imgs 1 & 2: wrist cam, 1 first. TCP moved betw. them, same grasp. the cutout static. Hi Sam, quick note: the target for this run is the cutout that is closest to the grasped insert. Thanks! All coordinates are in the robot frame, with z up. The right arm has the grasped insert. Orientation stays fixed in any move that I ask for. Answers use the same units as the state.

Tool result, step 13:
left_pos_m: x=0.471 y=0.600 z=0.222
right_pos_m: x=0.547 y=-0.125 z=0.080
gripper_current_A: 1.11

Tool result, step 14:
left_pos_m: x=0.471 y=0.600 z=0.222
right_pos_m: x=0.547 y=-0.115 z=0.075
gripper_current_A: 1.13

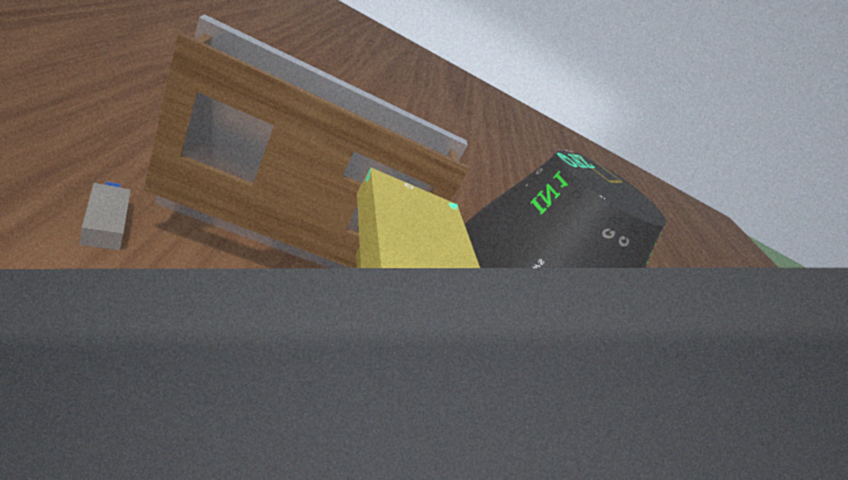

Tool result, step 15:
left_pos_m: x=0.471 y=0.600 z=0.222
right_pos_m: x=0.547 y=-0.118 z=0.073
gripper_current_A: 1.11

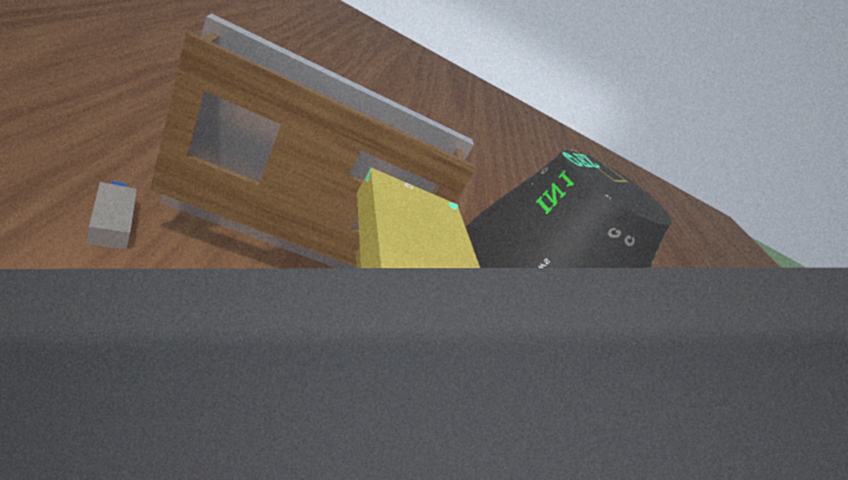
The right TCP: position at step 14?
x=0.547 y=-0.115 z=0.075
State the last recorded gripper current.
1.11 A
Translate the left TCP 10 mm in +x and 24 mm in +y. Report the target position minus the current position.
x=0.010 y=0.024 z=0.000
